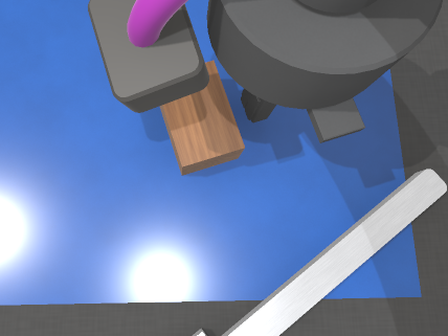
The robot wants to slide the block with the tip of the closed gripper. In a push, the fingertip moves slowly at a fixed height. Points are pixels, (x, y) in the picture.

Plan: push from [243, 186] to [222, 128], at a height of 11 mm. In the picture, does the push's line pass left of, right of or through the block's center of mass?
Right of it

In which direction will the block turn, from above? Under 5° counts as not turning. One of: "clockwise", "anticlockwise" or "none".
anticlockwise
